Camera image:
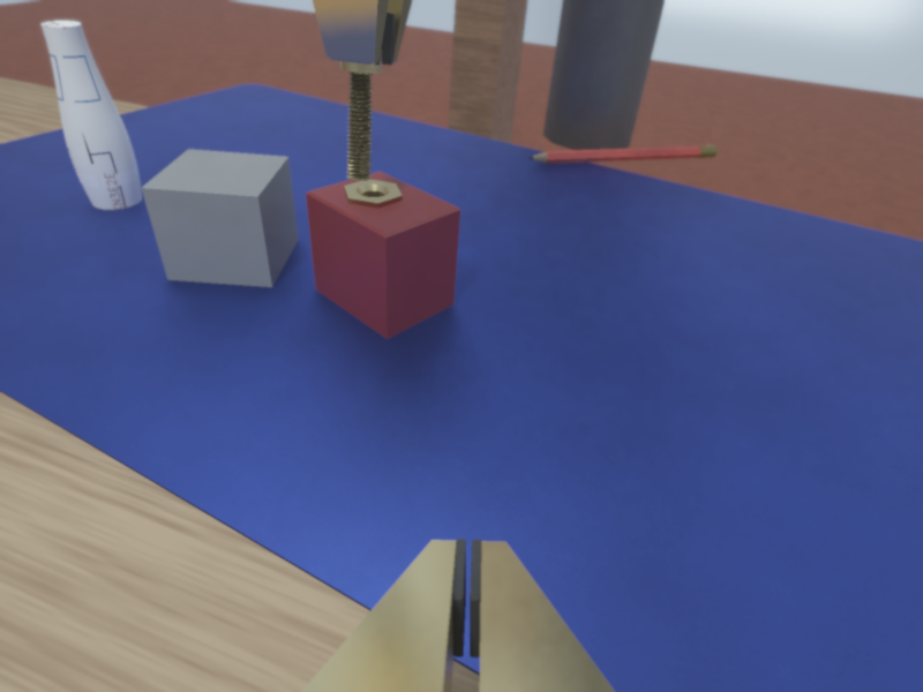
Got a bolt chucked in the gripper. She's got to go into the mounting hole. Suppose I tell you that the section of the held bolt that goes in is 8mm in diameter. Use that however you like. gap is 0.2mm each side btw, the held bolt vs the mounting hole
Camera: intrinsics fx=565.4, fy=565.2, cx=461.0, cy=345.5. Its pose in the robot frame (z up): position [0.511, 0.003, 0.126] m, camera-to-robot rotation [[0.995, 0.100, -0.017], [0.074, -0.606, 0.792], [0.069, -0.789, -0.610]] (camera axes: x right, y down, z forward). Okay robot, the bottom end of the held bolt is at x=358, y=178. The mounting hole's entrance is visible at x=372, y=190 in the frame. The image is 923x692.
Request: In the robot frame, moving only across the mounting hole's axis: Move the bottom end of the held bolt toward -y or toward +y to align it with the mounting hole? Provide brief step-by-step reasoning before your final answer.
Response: Move to the right ≈ 4.7 mm, along [0.98, 0.22, 0.00]
Move further from the camera ≈ 12.7 mm, along [-0.22, 0.98, 0.00]
y: 4.7 × 0.22 + 12.7 × 0.98 = 13.5 mm
So: +y

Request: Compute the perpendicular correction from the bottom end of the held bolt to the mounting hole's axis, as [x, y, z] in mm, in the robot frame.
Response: [1.8, 13.4, 0.0]

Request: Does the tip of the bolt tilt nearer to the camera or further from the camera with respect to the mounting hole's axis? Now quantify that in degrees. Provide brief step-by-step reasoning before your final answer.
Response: Tip at x=358, y=178
30 mm back along its center line: x=360, y=79
If it were straight, that would be at x=354, y=81
The difference has a component of 4.2 px further from the camera
At about 0.82 px/mm, that's 4.2 / 0.82 = 5.1 mm
Its top leans asin(5.1 / 30) = 10° that way, so its tip points nearer to the camera
So: 10 degrees nearer

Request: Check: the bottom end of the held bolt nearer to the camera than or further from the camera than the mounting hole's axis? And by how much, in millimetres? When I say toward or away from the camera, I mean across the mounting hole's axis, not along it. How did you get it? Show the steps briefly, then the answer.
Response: Tip at x=358, y=178, mounting hole at x=372, y=190
Gap along the axis ≈ 9.4 mm
Pushed straight in, it lands at x=360, y=205
Its miss has a component of 14.7 px nearer to the camera
Scale that way ≈ 1.16 px/mm
Offset = 14.7 / 1.16 = 12.7 mm
So: 12.7 mm nearer

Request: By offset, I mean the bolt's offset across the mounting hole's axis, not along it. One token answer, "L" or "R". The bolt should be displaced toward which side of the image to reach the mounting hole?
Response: R

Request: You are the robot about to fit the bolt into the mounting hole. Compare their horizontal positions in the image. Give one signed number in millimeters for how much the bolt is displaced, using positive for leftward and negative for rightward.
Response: +4.7 mm

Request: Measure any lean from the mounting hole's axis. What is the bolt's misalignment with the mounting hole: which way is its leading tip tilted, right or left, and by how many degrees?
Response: Left, 3 degrees

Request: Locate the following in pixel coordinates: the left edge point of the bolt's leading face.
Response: x=347, y=177

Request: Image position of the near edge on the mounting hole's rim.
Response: x=373, y=195

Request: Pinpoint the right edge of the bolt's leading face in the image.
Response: x=370, y=179

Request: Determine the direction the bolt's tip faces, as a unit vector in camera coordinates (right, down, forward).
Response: [-0.10, 0.88, 0.46]

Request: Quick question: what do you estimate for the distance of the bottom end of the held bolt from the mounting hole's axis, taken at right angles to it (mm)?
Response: 13.5

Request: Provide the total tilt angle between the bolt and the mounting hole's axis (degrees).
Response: 10
